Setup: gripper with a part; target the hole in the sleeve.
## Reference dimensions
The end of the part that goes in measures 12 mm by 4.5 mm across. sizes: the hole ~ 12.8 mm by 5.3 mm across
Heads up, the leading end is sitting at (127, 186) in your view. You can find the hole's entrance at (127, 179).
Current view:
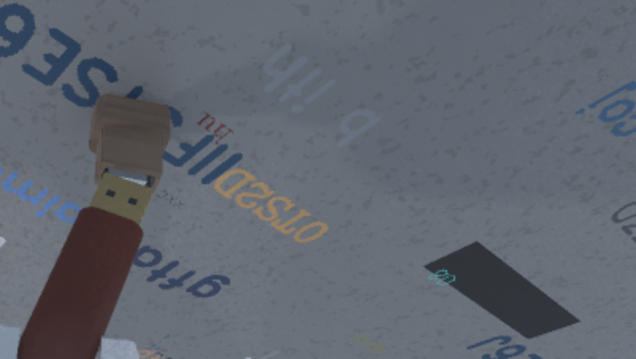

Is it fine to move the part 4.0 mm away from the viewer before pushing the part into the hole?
Not yet. Tilt the part's rear end 16 deg to the right, pivoting on its leading end. Twist it 4 deg clockwise, as seen from its rear end. Then make that move, and guide it straight in.
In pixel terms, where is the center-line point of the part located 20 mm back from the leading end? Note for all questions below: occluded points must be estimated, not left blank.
(99, 250)
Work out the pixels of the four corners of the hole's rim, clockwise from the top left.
(104, 167), (156, 176), (150, 191), (99, 182)
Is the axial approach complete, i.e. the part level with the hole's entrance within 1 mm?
no
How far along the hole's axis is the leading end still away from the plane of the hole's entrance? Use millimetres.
5.9 mm
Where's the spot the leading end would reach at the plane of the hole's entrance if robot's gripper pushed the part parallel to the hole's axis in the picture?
(128, 167)
